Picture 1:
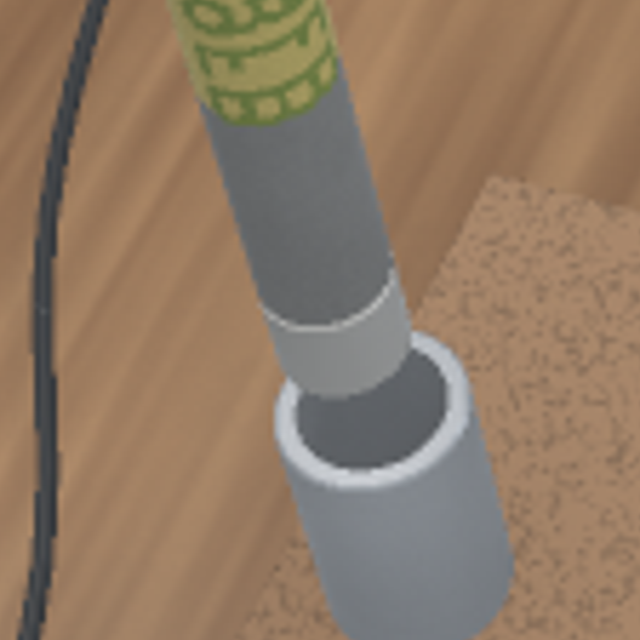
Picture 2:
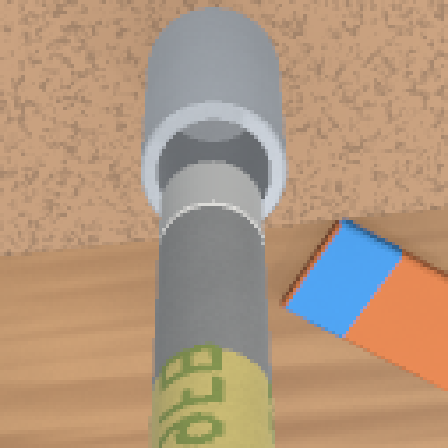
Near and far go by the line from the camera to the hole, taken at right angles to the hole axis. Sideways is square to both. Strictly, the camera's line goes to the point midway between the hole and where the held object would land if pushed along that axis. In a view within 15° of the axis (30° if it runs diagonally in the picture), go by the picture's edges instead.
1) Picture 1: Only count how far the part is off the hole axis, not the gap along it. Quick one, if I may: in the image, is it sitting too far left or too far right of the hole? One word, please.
left

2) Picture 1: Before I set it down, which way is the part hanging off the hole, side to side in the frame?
Left
